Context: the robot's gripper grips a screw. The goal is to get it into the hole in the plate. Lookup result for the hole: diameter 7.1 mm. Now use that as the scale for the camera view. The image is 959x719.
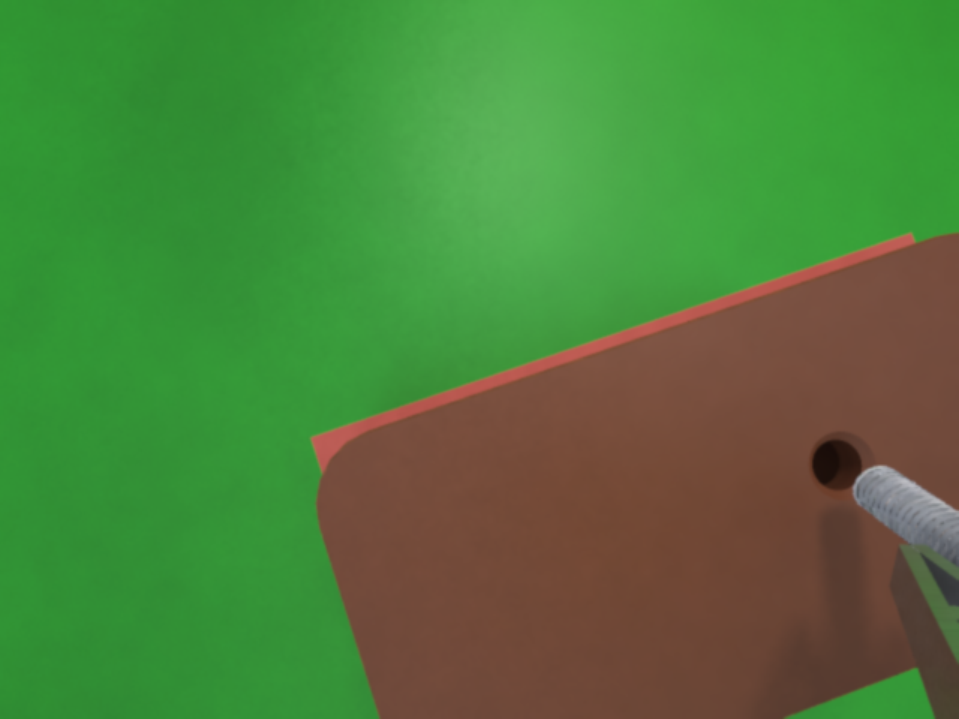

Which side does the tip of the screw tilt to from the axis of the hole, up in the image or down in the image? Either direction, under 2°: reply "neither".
up

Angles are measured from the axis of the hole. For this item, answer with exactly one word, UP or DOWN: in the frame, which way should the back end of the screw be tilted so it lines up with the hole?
UP

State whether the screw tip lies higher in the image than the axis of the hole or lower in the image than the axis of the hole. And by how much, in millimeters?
2 mm lower
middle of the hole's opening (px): (842, 465)
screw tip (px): (875, 486)
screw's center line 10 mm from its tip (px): (936, 529)
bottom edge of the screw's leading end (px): (867, 507)
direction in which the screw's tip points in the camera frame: [-0.01, -0.26, 0.97]
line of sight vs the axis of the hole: 33°
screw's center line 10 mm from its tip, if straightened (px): (939, 498)
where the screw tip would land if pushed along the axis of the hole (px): (835, 479)
